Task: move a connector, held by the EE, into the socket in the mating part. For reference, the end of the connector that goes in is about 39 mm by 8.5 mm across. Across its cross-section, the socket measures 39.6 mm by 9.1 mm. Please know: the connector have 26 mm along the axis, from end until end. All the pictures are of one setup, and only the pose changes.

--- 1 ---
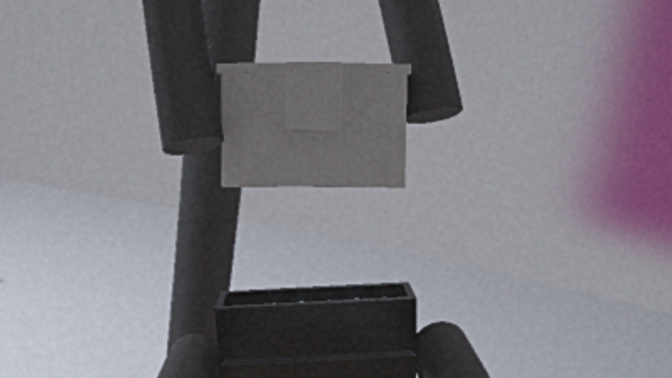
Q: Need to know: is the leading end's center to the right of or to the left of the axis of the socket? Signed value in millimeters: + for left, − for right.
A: -0.8
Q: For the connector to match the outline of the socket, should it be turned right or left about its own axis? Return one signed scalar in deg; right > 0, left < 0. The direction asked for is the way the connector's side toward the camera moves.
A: 0
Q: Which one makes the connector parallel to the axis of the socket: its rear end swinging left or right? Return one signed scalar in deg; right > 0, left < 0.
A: -3
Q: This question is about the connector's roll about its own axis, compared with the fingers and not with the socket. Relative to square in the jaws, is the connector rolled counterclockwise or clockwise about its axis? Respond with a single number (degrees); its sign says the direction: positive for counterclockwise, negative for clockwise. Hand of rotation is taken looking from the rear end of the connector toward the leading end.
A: -11
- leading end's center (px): (313, 185)
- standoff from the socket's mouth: 22.8 mm

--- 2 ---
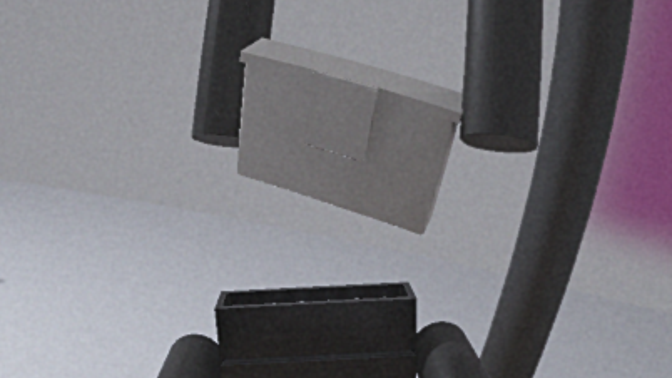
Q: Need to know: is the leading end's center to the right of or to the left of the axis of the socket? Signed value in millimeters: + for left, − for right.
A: -4.8
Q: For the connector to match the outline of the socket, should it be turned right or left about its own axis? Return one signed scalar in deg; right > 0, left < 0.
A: 22
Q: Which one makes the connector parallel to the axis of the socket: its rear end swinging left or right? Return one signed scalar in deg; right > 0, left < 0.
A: -10
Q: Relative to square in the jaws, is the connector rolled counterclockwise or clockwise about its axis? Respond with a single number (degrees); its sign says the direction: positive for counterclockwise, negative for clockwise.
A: 5
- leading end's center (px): (333, 193)
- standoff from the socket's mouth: 23.1 mm

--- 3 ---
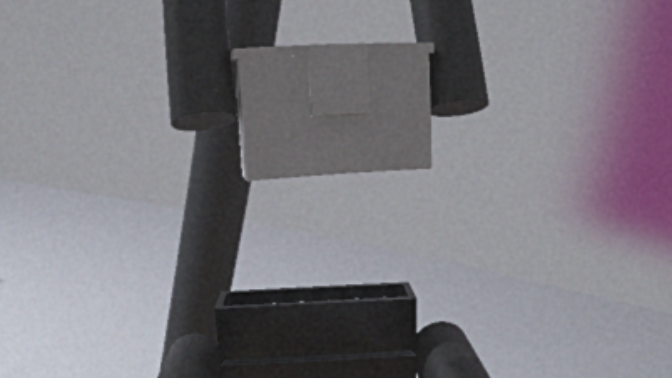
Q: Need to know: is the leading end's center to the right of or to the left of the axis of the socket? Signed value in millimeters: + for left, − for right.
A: -6.0
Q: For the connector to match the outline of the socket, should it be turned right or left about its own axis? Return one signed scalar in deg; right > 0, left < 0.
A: -10
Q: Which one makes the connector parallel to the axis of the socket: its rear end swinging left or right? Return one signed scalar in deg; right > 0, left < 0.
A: 0
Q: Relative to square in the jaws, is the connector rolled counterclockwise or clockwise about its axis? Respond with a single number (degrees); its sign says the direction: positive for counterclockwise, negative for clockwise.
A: 0
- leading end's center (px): (337, 171)
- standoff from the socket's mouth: 26.4 mm

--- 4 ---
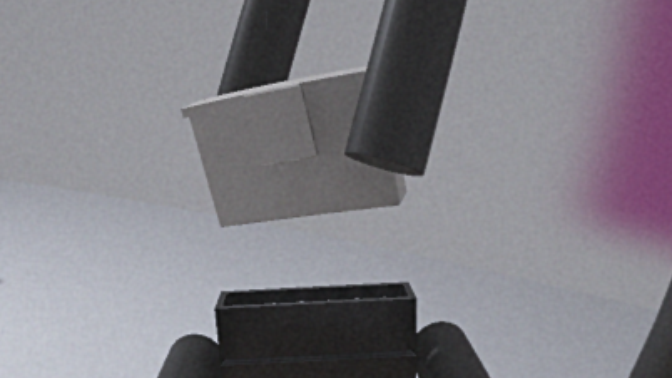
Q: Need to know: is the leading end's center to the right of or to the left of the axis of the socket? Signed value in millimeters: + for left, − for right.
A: -0.1
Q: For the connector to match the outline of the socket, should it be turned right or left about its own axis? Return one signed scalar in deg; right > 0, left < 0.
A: 19
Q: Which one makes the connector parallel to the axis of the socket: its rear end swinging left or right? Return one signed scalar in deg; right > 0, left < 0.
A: 10
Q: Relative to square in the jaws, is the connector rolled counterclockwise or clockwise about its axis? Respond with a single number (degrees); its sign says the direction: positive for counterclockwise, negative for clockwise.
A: 32
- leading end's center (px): (311, 209)
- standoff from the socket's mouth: 19.3 mm
